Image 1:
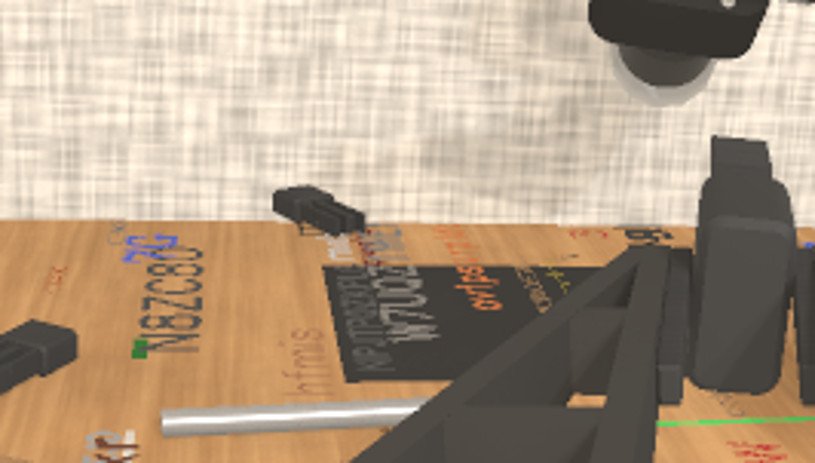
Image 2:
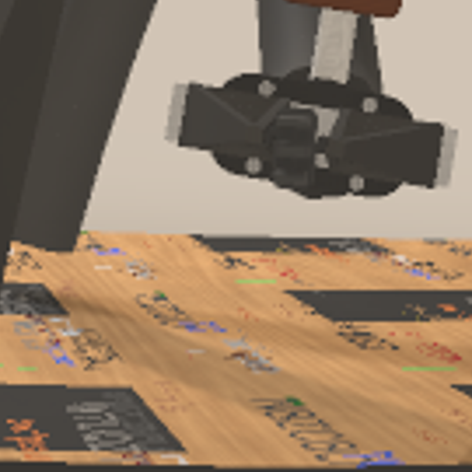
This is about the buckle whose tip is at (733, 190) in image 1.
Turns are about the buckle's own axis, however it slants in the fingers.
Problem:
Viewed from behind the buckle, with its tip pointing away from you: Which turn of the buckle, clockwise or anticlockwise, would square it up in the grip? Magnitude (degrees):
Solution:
6° anticlockwise
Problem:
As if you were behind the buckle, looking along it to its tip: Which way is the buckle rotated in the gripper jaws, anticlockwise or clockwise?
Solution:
Clockwise
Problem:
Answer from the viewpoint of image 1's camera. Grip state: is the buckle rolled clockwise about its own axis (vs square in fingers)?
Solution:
Yes
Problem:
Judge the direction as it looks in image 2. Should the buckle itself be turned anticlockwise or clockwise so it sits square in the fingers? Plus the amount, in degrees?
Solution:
6° clockwise
